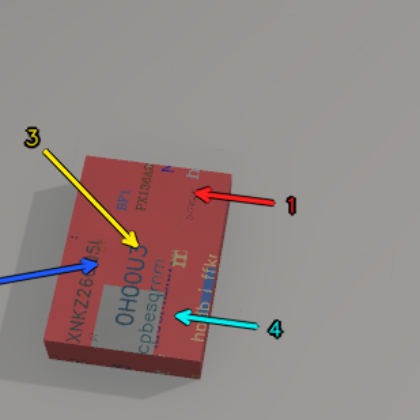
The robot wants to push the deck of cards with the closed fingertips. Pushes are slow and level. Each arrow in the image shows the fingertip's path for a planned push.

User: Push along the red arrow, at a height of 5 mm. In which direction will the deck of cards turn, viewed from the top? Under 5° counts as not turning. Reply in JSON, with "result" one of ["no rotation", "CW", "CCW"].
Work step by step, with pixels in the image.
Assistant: The push goes from (272, 203) to (197, 193).
In the image, it goes mostly left.
The center of mass is at (141, 265). Projected to the push's height, it's at (142, 270).
The push's line passes above the center of mass.
Pushing left, above the center of mass, turns it counterclockwise.
Answer: {"result": "CCW"}
